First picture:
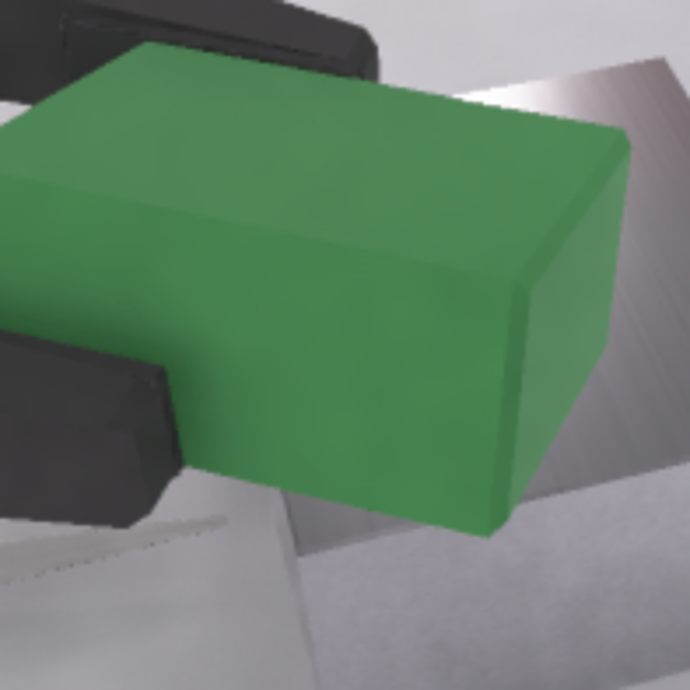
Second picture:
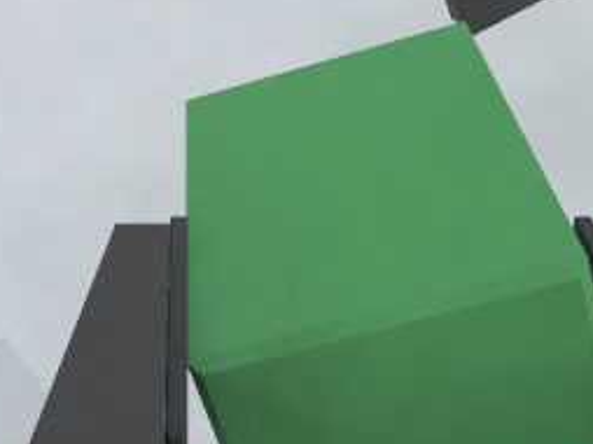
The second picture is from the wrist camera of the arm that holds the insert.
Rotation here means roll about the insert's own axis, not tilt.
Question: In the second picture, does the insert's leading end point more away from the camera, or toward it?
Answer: away
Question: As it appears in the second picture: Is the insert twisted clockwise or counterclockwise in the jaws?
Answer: counterclockwise
